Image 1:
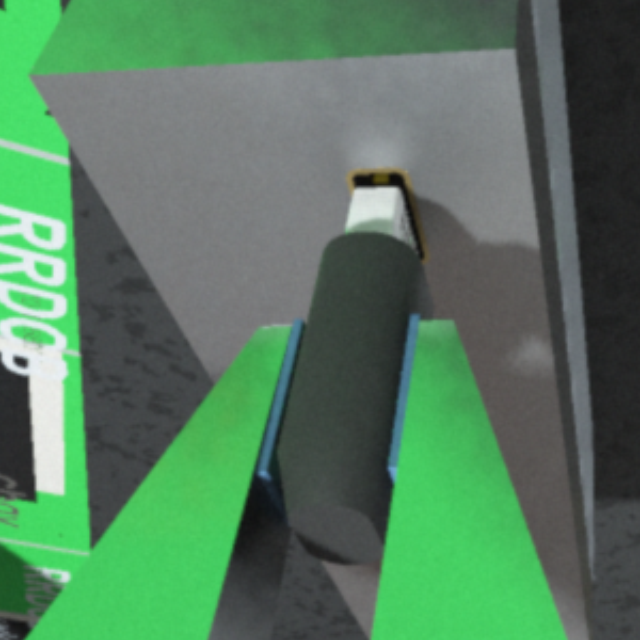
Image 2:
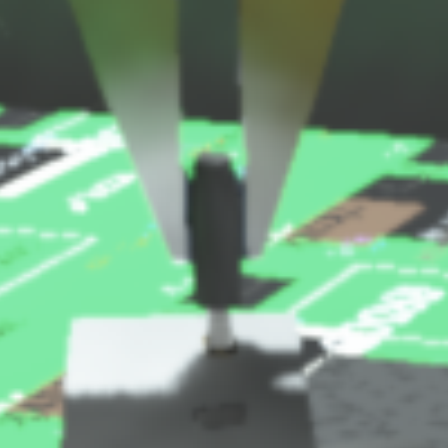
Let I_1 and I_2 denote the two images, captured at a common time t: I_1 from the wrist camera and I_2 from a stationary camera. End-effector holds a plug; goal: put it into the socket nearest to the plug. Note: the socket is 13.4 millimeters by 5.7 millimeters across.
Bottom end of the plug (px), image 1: (389, 230)
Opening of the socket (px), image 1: (390, 219)
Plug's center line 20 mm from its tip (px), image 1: (365, 371)
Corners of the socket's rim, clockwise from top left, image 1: (350, 173), (402, 171), (426, 260), (378, 262)
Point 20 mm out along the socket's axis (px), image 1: (366, 358)
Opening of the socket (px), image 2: (219, 344)
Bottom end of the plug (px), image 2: (219, 337)
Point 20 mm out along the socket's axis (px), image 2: (216, 250)
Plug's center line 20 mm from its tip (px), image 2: (216, 243)
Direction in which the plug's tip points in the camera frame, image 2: [0.05, 0.97, 0.22]
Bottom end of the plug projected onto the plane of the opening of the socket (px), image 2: (219, 344)
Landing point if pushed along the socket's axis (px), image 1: (390, 221)

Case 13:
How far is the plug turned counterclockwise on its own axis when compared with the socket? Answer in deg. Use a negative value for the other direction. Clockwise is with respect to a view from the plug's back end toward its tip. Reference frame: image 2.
0

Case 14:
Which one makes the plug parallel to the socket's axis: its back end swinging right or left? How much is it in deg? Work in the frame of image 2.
0°

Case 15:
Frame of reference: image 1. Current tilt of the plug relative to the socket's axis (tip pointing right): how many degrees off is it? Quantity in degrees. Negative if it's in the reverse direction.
0

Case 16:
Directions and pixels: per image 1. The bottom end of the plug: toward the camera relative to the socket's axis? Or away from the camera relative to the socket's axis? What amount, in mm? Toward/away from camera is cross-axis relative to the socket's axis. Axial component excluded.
Away, 0.3 mm
